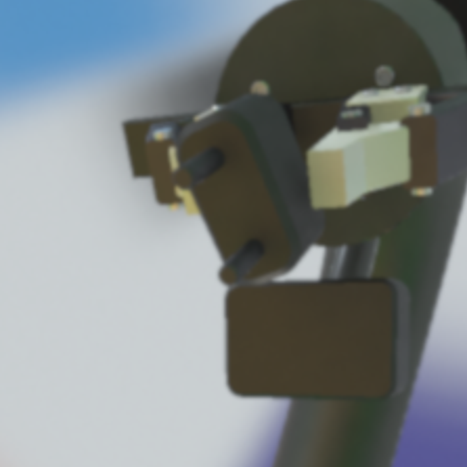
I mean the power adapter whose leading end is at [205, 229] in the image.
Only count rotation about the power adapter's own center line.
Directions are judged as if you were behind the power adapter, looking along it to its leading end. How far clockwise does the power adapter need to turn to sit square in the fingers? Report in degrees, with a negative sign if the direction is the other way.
-17.3
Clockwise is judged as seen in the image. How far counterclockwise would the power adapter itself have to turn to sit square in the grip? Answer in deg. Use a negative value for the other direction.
-17.3
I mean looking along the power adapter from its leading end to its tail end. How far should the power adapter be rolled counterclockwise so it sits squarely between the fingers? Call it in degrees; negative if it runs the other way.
-17.3
